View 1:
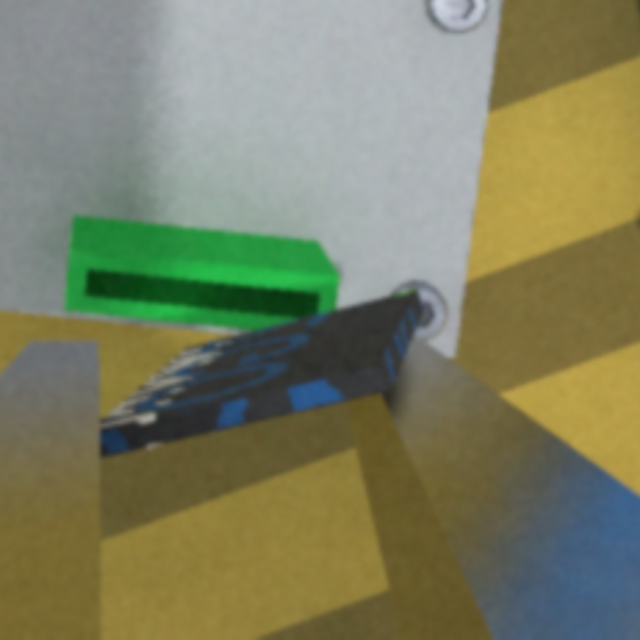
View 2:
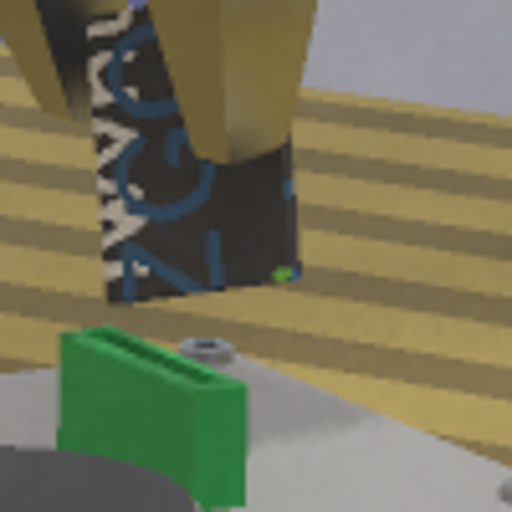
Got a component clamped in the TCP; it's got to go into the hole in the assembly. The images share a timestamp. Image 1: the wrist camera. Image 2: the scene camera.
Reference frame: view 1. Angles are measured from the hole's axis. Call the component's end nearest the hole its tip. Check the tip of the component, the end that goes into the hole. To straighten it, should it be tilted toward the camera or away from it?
Toward the camera
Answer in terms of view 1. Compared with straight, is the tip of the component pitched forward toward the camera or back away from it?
The tip is pitched back away from the camera.
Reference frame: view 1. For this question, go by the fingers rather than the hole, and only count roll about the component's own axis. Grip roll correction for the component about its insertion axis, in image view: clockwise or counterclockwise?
clockwise
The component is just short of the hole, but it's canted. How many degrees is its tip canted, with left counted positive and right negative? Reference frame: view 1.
-15.0°
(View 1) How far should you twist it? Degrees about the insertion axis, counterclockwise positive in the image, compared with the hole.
-24.9
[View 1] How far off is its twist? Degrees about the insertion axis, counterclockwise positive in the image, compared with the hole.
+24.9
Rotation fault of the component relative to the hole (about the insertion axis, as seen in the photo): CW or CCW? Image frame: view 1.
CCW
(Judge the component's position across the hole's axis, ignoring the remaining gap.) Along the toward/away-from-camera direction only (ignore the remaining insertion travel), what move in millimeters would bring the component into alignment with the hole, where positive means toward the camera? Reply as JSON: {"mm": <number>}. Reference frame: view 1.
{"mm": 4}
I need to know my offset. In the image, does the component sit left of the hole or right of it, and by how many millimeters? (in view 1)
Right of it, 9 mm
